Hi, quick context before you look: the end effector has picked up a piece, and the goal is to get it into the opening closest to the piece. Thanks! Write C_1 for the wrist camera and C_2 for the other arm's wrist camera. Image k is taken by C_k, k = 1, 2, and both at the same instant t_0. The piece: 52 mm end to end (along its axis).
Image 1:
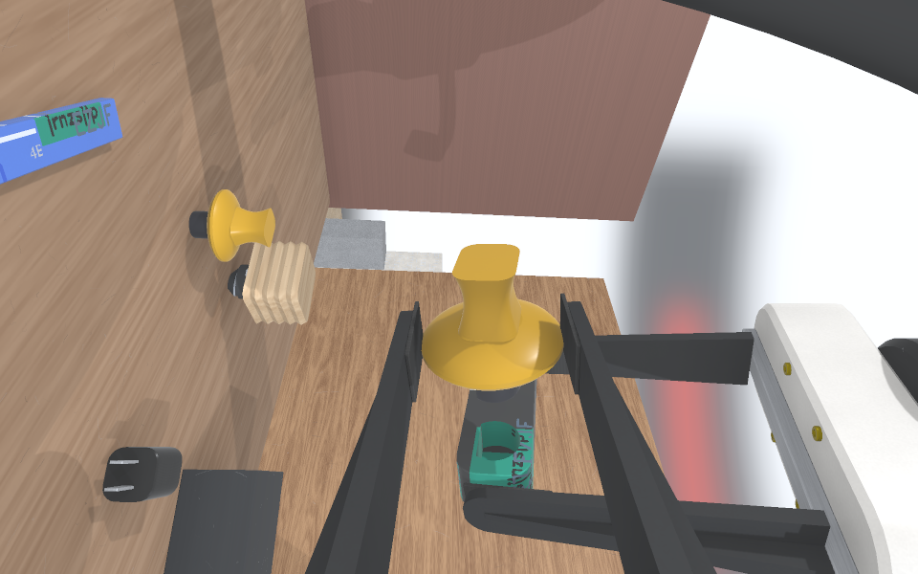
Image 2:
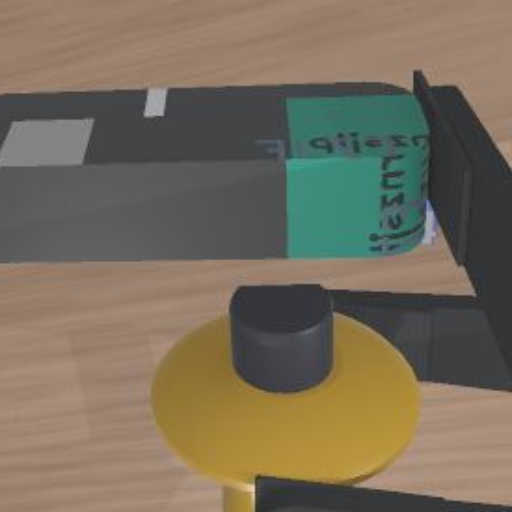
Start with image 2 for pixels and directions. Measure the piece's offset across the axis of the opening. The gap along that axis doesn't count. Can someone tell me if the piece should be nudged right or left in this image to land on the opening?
It should be nudged right.
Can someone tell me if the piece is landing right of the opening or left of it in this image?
It's landing left of it.
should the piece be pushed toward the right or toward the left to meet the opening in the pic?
toward the right
